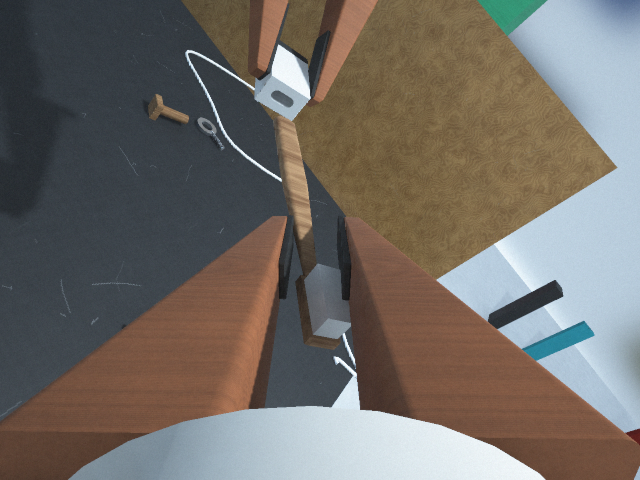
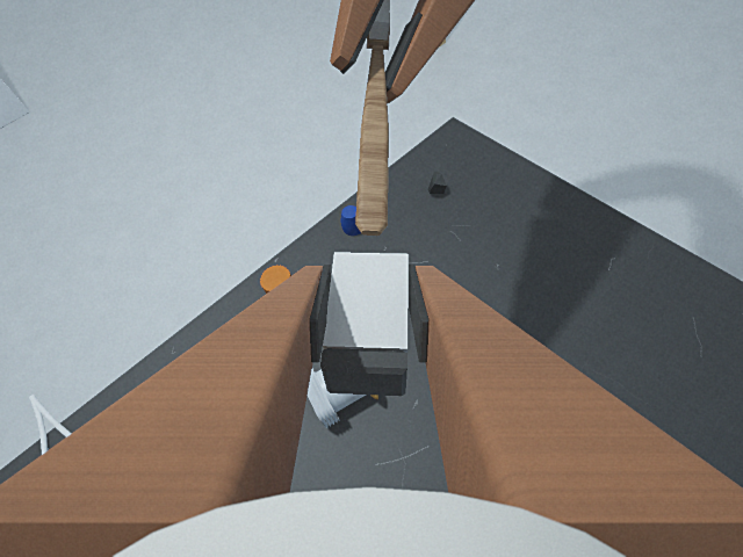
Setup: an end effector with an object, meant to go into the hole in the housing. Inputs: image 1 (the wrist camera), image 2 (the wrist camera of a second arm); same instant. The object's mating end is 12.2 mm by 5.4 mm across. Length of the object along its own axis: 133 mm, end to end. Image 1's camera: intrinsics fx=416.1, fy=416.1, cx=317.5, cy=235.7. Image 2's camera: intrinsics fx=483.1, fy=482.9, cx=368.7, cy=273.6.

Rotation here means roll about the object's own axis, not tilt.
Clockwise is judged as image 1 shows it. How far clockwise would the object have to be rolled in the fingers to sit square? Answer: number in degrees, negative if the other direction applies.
-29.8

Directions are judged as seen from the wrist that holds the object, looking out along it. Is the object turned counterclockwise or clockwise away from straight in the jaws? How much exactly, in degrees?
clockwise, 29.8 degrees

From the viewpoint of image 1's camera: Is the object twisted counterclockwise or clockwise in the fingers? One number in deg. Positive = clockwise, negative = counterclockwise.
29.8
